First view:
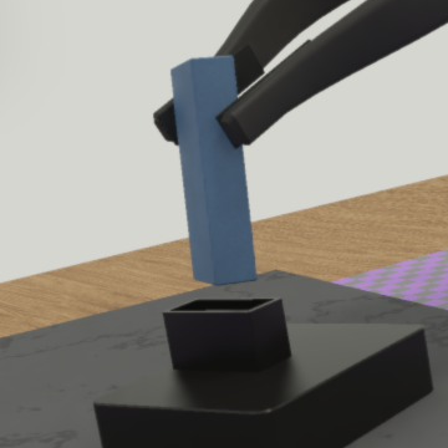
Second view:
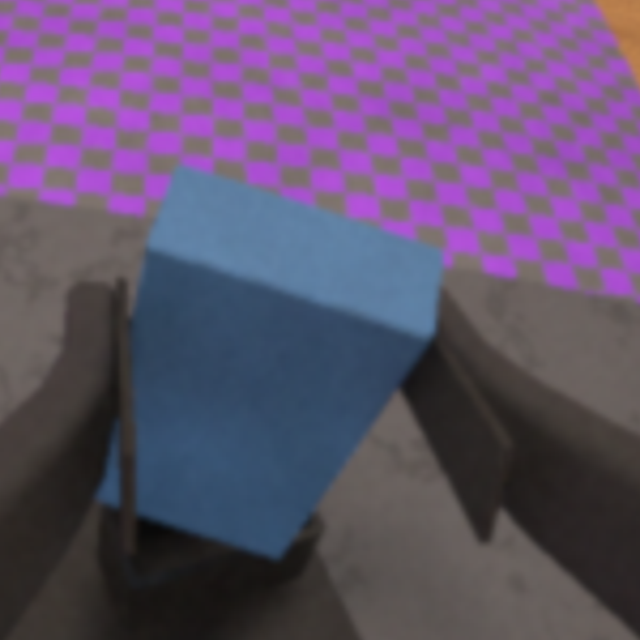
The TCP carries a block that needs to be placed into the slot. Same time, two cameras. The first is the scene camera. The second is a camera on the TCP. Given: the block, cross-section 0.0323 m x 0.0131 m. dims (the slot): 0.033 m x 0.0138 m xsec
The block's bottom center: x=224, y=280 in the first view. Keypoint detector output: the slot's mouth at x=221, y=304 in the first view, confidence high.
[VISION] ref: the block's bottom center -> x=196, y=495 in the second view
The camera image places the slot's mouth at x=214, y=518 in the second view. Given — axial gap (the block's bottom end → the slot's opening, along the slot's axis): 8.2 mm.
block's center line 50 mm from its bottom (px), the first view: x=206, y=118
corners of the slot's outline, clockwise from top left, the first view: x=168, y=310, x=196, y=299, x=275, y=298, x=248, y=310
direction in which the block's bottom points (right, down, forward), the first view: [0.10, 0.99, 0.08]
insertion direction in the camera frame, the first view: [0.15, 0.97, 0.19]
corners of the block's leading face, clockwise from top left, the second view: x=117, y=434, x=294, y=492, x=277, y=557, x=94, y=497
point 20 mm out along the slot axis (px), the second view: x=232, y=456
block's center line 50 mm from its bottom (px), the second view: x=267, y=331
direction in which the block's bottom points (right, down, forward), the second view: [-0.10, 0.54, 0.84]
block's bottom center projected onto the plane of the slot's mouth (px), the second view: x=190, y=519
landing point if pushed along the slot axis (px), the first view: x=229, y=305
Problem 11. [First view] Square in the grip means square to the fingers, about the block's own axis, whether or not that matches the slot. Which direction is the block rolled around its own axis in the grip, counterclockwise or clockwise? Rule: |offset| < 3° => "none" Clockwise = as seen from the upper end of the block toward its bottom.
clockwise
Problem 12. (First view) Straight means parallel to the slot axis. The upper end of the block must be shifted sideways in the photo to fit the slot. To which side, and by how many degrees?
Left, 4°
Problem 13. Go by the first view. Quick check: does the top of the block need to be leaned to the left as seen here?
Yes.
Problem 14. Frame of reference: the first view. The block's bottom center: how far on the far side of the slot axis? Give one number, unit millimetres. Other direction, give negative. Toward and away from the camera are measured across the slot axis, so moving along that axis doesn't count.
-3.5
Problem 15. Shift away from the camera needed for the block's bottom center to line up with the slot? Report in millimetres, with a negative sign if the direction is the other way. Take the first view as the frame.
3.5
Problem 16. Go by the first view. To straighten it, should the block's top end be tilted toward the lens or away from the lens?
Toward the lens, 5 degrees.
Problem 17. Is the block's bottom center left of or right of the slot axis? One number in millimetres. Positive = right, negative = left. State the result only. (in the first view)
2.3
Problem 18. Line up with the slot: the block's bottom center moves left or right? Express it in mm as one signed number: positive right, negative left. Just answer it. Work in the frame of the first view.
-2.3
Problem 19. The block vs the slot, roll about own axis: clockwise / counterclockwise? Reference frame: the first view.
clockwise
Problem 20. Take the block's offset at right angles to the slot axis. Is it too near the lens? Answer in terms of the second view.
Yes
